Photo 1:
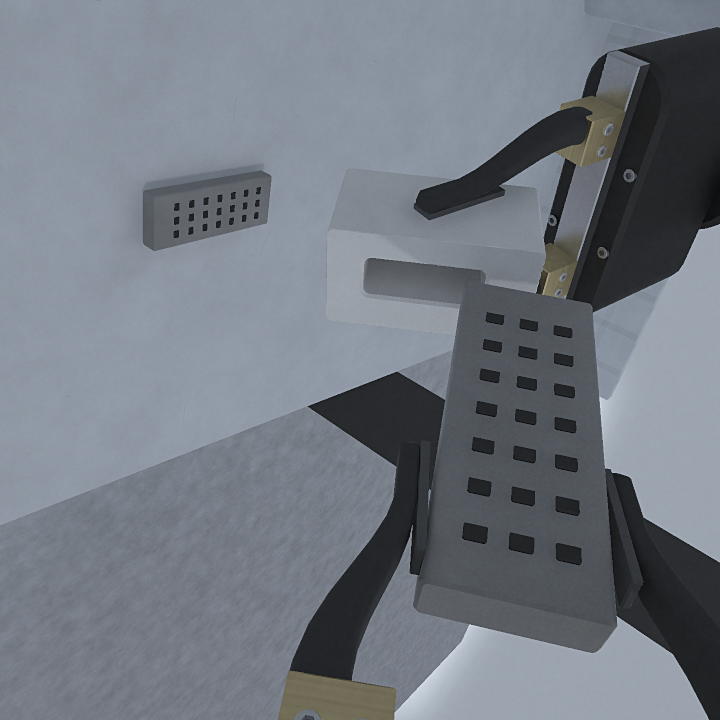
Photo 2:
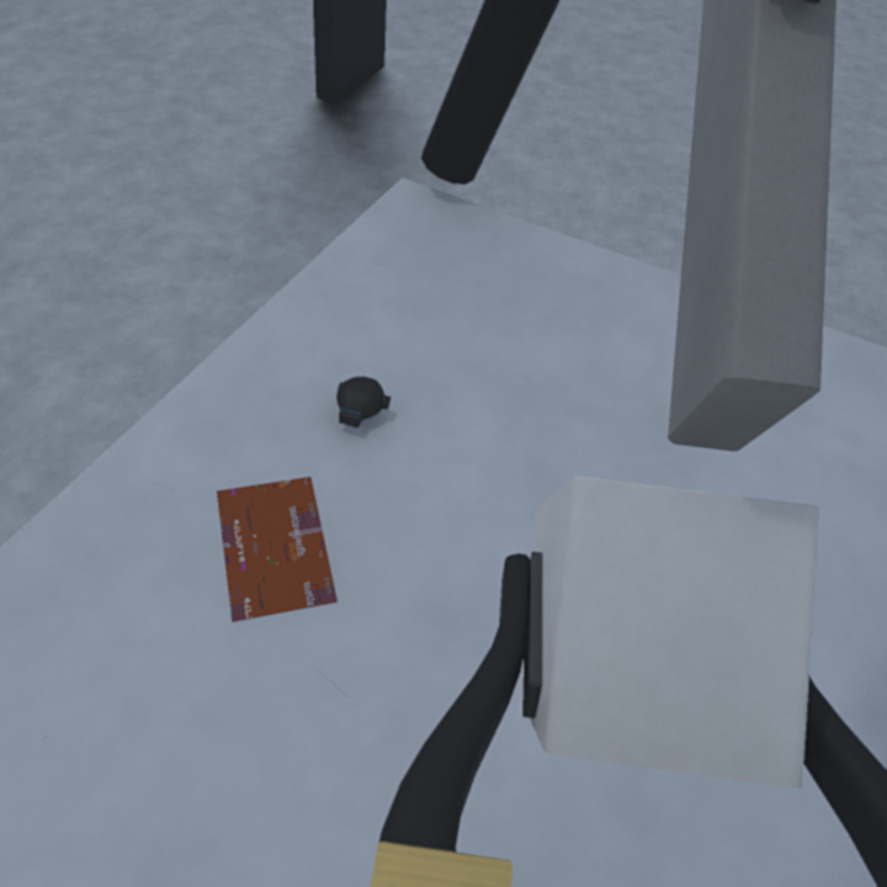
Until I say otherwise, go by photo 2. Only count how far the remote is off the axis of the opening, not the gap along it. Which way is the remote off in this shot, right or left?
It's off to the right.
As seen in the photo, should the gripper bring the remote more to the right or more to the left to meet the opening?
It should bring it more to the left.
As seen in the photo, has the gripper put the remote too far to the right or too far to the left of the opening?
It has put it too far to the right.
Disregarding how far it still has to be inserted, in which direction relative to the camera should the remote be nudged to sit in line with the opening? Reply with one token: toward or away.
away
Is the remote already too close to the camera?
Yes
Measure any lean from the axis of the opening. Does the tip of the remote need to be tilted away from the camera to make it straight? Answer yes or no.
yes
